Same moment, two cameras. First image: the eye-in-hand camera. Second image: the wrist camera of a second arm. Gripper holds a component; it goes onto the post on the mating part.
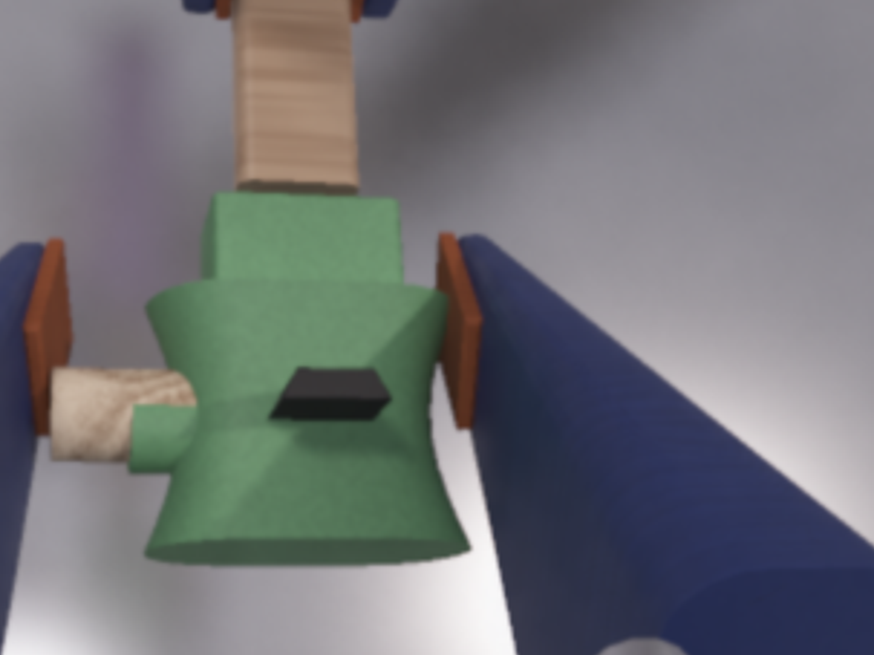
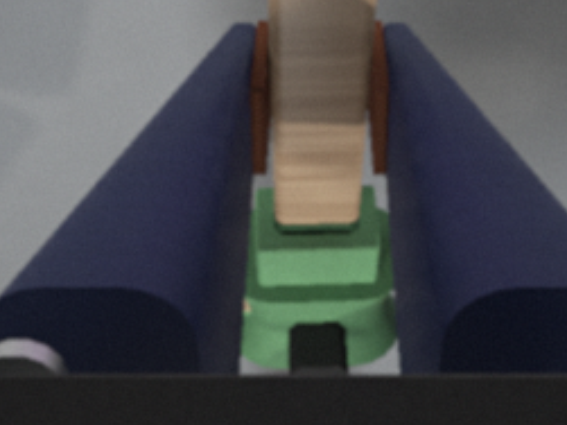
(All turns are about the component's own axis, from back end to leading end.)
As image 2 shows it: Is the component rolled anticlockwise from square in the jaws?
yes
